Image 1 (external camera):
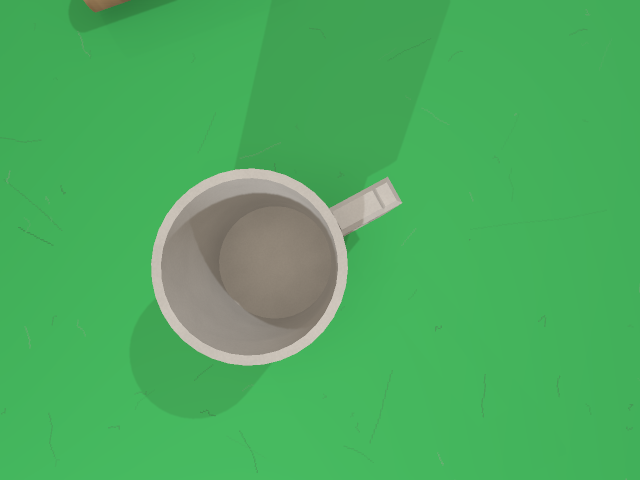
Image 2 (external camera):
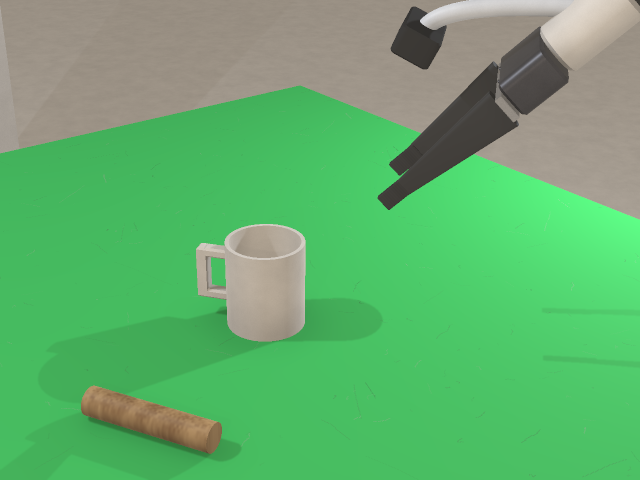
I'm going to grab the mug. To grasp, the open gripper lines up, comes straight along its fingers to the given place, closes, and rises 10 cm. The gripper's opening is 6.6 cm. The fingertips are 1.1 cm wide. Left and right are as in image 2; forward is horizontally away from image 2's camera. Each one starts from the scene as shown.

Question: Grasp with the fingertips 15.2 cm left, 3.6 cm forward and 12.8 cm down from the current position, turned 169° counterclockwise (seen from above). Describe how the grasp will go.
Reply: It's held firmly, and lifts cleanly.

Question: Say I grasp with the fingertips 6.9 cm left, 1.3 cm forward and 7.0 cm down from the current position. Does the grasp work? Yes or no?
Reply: No

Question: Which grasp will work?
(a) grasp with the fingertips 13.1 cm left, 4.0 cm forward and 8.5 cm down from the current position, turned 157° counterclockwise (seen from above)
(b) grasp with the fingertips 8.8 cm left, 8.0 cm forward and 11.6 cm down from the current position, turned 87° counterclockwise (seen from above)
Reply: (a)

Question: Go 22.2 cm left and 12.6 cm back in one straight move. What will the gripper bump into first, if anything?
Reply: Nothing

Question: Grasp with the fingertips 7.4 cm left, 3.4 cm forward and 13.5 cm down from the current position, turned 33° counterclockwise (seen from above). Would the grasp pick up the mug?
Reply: No

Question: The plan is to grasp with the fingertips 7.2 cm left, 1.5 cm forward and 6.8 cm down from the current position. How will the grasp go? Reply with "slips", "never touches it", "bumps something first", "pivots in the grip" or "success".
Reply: slips
